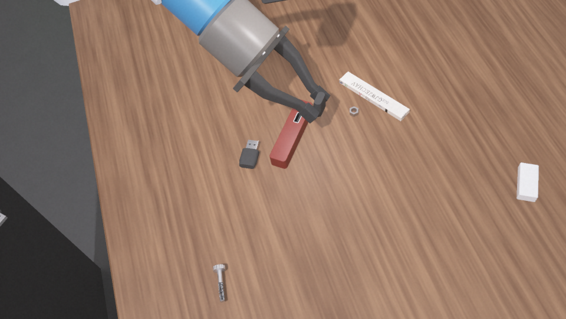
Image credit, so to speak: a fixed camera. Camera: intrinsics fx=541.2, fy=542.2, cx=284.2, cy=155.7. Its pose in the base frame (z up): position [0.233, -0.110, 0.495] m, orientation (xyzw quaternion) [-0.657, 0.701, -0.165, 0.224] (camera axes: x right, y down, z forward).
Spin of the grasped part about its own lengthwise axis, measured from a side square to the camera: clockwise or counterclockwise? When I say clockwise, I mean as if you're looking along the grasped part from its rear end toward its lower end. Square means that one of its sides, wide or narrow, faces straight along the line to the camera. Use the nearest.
Clockwise

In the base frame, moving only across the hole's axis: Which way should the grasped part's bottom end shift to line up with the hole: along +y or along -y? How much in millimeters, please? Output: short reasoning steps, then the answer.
Move right ≈ -23.4 mm, along [0.02, -1.00, 0.00]
Move to the far side ≈ 9.5 mm, along [1.00, 0.02, 0.00]
y: -23.4 × -1.0 + 9.5 × 0.02 = 23.6 mm
Answer: +y, 23.6 mm

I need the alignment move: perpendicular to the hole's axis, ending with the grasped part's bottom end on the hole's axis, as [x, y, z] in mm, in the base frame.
[9.0, 23.6, 0.0]

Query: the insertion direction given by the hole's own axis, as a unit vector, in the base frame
[0.00, 0.00, -1.00]

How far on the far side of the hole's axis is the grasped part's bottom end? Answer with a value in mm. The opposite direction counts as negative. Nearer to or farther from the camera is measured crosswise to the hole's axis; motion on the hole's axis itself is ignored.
-9.5

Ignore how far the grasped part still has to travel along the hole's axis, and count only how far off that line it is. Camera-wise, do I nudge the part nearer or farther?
farther

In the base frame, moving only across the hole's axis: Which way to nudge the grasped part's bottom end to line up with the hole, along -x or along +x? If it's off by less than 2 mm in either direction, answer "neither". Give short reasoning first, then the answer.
Move right ≈ -23.4 mm, along [0.02, -1.00, 0.00]
Move to the far side ≈ 9.5 mm, along [1.00, 0.02, 0.00]
x: -23.4 × 0.02 + 9.5 × 1.0 = 9.0 mm
Answer: +x

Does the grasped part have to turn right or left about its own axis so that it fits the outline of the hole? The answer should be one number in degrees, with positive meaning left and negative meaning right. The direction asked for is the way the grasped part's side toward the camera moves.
0

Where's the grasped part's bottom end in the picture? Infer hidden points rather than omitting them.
[319, 116]

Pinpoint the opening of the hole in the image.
[297, 117]

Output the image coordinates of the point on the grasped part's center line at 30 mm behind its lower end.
[319, 99]

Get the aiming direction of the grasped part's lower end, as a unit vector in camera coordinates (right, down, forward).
[0.06, 0.52, 0.85]

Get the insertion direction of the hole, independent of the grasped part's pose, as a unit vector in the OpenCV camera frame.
[0.10, 0.53, 0.84]

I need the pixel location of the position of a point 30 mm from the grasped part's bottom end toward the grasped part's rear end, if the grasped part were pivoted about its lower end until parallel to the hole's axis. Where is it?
[318, 99]

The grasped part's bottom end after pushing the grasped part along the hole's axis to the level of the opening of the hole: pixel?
[320, 122]
